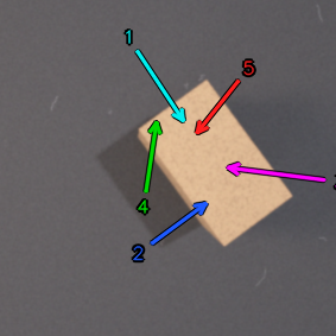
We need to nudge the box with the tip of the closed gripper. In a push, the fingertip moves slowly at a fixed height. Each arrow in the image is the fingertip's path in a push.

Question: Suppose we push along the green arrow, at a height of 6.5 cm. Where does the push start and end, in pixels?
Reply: From [146, 191] to [156, 122]

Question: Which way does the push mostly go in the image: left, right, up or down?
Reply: up

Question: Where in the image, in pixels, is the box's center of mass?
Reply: [204, 162]

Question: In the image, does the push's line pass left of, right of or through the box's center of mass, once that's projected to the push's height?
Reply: Left of it

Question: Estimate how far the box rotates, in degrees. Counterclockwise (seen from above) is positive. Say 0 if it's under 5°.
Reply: -21
